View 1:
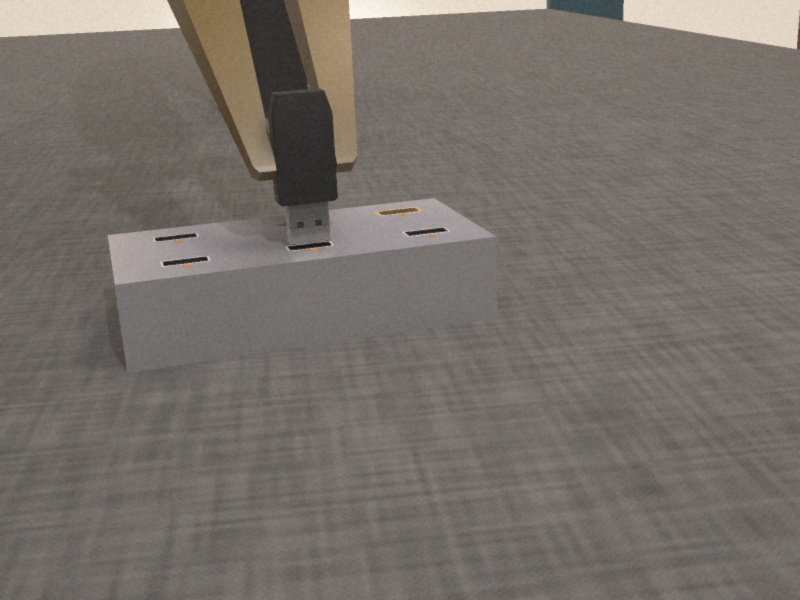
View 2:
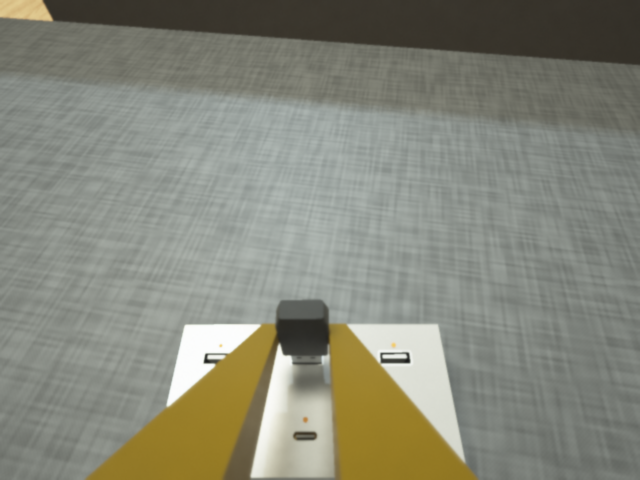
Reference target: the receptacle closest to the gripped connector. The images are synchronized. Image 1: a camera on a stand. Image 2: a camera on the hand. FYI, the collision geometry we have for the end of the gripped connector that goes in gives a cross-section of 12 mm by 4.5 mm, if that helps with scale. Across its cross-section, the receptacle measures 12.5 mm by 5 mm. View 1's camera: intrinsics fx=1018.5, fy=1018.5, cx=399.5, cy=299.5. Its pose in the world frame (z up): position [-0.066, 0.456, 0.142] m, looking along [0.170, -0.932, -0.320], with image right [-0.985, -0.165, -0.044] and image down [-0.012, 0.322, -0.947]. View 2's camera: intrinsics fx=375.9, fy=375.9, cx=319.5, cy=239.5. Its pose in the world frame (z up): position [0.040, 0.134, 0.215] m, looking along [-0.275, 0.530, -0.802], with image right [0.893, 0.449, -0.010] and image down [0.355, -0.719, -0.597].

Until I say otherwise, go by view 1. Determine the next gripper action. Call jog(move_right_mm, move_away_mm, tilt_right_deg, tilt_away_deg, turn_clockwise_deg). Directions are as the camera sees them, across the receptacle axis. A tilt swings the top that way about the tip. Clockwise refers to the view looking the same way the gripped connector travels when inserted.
jog(0.0, -0.1, 0, 0, 0)
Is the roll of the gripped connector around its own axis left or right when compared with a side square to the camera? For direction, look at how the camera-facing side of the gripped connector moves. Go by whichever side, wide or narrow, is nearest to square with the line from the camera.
Right
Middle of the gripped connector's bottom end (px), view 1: [309, 241]
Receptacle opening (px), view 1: [309, 246]
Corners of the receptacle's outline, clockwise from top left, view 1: [287, 246], [328, 241], [332, 245], [290, 250]
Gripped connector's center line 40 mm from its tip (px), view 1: [299, 102]
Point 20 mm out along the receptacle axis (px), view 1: [304, 178]
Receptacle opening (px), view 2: [306, 358]
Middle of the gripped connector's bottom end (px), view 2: [306, 357]
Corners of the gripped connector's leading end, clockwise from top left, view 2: [292, 351], [321, 351], [321, 362], [291, 362]
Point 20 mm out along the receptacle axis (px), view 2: [304, 339]
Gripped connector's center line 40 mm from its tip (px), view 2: [301, 313]
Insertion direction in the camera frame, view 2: [0.01, 0.60, 0.80]
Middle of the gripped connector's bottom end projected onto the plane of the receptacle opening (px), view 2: [306, 358]
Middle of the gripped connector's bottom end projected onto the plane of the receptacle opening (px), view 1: [309, 246]
